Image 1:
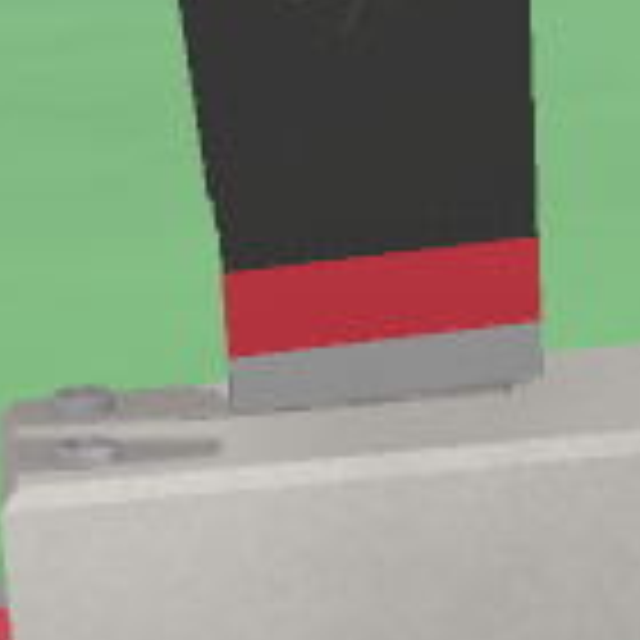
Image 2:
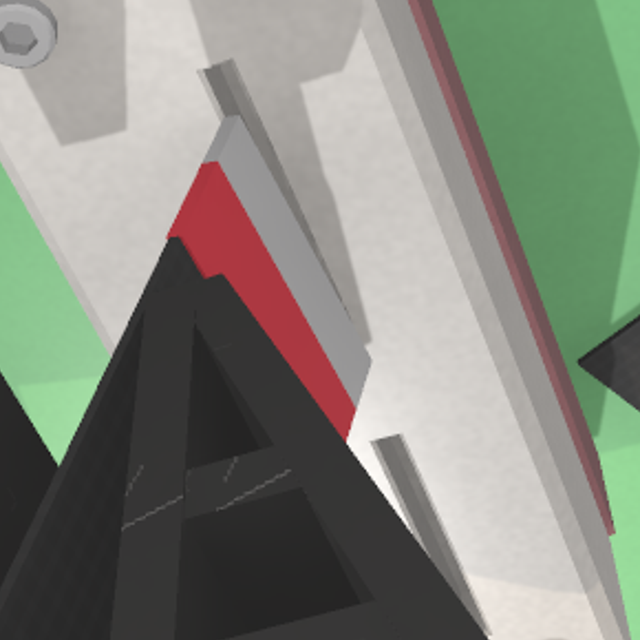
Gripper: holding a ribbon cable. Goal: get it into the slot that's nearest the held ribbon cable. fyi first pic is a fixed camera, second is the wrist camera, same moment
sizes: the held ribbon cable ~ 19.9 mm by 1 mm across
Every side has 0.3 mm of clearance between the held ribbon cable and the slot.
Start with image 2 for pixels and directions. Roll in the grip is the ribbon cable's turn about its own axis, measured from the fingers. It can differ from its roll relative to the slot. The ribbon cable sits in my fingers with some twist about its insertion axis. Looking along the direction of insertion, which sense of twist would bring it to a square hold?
Clockwise
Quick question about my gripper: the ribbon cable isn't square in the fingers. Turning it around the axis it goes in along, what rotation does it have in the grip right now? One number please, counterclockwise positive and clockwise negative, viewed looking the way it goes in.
4°
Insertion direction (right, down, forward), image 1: [0.08, 0.98, 0.18]
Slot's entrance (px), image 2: [279, 206]
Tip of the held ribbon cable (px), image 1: [387, 390]
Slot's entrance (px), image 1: [344, 402]
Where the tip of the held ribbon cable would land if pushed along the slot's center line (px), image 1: [387, 397]
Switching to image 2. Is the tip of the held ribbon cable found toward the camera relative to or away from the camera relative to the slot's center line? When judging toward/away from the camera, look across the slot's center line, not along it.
Away
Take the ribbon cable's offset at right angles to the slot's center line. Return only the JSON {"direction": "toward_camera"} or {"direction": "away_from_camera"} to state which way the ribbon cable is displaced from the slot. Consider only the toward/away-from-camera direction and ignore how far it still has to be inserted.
{"direction": "away_from_camera"}
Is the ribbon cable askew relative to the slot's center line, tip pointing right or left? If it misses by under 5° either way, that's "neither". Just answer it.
Right
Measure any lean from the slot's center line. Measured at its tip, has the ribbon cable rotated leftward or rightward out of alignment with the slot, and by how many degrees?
Rightward, 16°
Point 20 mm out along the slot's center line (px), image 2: [278, 458]
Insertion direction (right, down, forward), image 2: [0.02, -0.55, 0.84]
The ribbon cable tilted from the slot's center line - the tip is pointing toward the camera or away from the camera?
Toward
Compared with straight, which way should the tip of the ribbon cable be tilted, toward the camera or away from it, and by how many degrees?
Away from the camera, 6°
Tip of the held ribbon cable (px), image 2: [301, 244]
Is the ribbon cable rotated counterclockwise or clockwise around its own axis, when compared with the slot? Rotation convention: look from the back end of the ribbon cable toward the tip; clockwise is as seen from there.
Counterclockwise
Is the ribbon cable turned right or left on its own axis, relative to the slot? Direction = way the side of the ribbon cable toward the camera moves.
Left
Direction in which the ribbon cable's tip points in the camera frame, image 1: [0.05, 0.88, 0.47]
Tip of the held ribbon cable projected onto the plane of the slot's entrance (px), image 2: [301, 239]
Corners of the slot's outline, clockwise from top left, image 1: [181, 414], [505, 384], [507, 390], [183, 420]
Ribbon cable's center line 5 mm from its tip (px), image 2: [278, 304]
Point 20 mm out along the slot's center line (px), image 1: [319, 91]
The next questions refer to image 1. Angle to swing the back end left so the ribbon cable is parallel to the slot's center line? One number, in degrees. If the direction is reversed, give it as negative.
1
